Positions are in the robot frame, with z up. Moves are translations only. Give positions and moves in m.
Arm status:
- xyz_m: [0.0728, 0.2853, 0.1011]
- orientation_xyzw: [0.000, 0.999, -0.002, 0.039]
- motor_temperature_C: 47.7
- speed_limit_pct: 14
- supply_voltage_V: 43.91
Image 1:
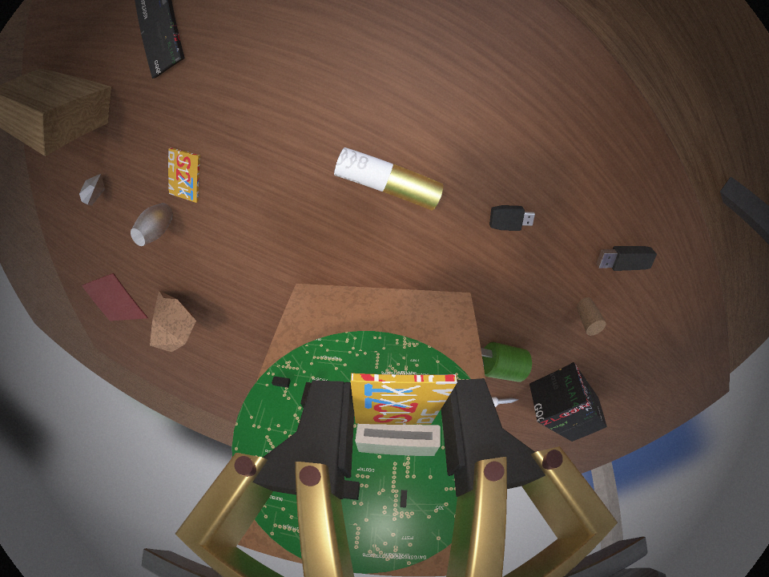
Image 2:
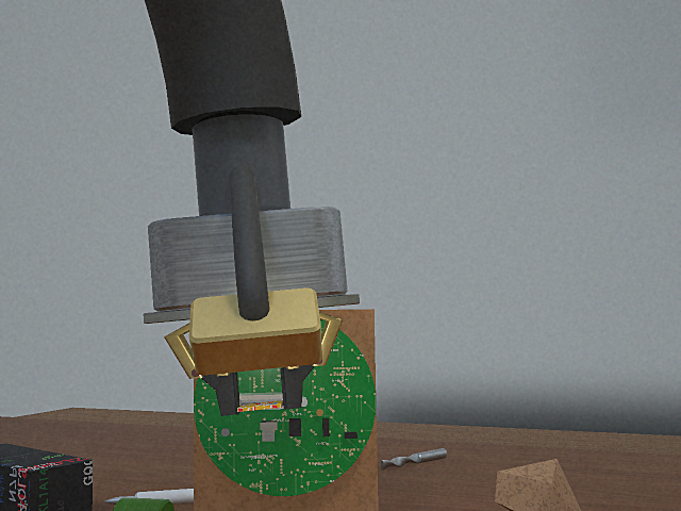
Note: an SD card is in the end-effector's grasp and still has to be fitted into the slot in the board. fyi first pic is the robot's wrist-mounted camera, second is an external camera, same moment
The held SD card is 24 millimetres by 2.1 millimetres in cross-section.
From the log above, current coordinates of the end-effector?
[0.0728, 0.2853, 0.1011]
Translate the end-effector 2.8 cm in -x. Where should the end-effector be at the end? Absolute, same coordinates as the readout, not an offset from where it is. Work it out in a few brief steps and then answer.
Now at [0.0728, 0.2853, 0.1011]
Move by [-0.0280, 0.0000, 0.0000]
x: 0.0728 - 0.0280 = 0.0448
y: 0.2853 + 0.0000 = 0.2853
z: 0.1011 + 0.0000 = 0.1011
So: [0.0448, 0.2853, 0.1011]
